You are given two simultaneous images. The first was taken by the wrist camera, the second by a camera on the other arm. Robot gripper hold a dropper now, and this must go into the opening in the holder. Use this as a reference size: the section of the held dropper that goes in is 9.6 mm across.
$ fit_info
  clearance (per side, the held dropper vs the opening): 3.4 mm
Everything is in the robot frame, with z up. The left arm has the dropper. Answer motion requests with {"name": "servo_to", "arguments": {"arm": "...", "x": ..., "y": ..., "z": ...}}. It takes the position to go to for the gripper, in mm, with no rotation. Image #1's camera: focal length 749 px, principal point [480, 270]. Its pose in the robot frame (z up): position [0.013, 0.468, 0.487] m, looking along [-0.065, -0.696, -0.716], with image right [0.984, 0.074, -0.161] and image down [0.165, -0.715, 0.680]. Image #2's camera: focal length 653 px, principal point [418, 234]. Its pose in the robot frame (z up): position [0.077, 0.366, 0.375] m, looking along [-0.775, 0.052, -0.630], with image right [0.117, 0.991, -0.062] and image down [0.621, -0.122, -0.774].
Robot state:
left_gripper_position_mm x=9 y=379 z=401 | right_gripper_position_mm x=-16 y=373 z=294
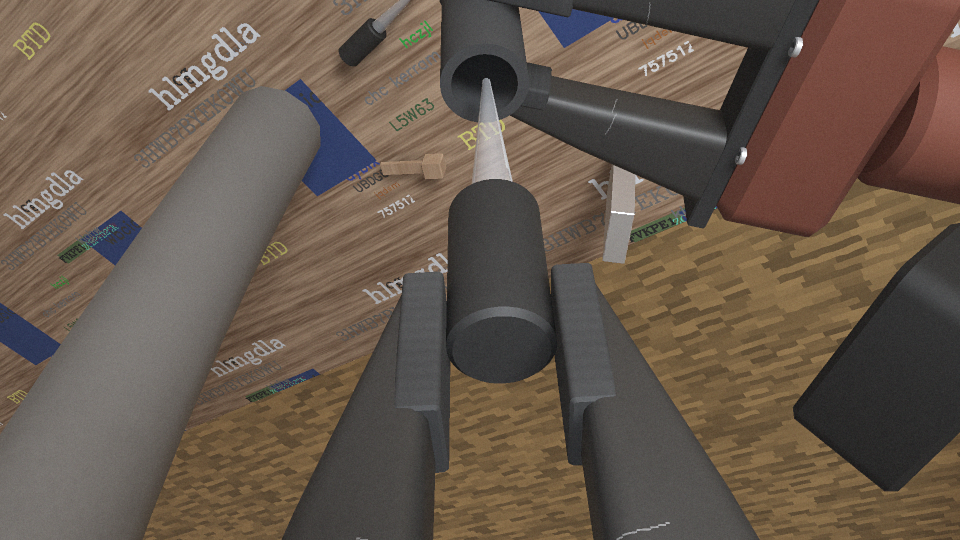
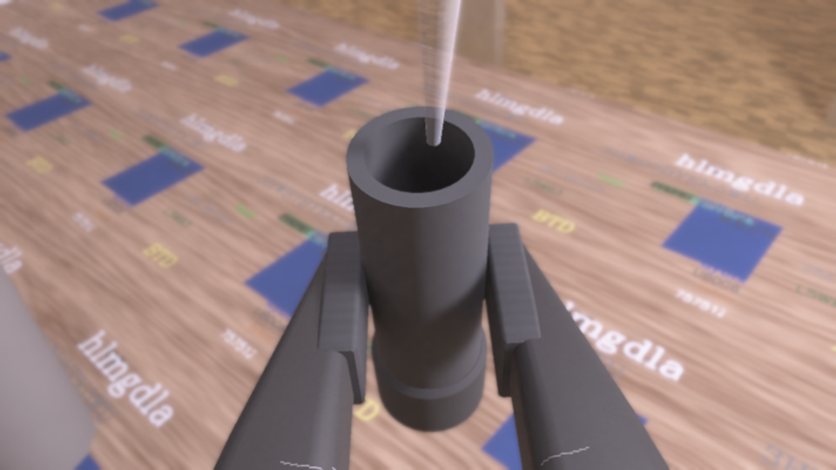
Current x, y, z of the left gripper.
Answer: x=9 y=379 z=401
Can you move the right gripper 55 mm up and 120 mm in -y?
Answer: {"name": "servo_to", "arguments": {"arm": "right", "x": -16, "y": 253, "z": 349}}
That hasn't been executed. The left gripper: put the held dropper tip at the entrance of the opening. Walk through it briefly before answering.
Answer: Now at x=9 y=379 z=401
Move by x=-1 y=-2 z=-2
x: 9 - 1 = 8
y: 379 - 2 = 377
z: 401 - 2 = 399
Final answer: {"name": "servo_to", "arguments": {"arm": "left", "x": 8, "y": 377, "z": 399}}
